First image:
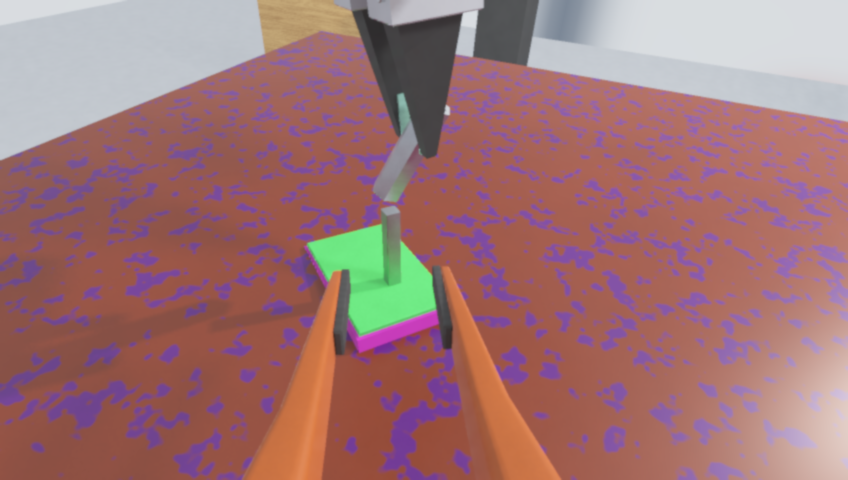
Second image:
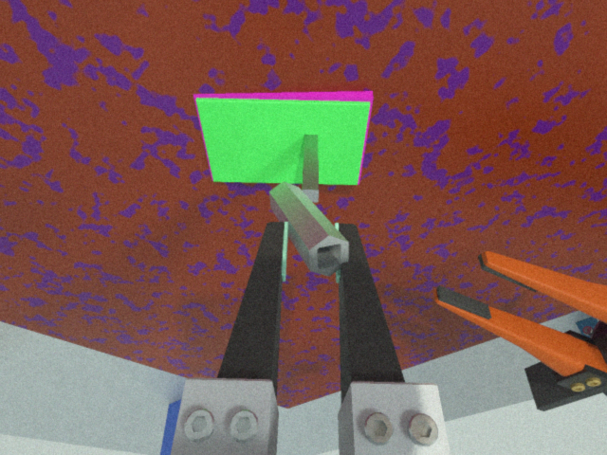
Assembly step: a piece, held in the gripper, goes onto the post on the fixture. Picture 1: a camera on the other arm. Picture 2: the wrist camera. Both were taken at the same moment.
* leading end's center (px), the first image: [385, 192]
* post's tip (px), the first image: [390, 210]
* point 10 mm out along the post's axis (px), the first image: [389, 189]
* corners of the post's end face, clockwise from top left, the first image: [380, 208], [394, 205], [400, 212], [386, 215]
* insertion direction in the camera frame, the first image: [-0.01, 0.84, 0.55]
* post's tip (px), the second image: [310, 196]
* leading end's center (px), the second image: [284, 197]
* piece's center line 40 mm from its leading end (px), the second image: [322, 247]
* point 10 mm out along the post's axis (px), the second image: [310, 214]
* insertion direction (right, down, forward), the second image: [0.02, -0.74, 0.68]
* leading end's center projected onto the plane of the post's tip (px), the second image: [285, 191]
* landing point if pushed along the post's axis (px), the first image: [385, 199]
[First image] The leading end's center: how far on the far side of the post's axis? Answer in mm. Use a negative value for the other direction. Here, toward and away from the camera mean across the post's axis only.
9.7
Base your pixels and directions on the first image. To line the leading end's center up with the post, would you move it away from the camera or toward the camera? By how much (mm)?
toward, 9.7 mm
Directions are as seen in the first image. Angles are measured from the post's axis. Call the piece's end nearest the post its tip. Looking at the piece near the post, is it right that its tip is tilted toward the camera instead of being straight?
No
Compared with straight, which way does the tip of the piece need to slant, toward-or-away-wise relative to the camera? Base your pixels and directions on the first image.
Toward the camera
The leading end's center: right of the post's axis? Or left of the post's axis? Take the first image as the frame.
left
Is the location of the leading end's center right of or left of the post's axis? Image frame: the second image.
left
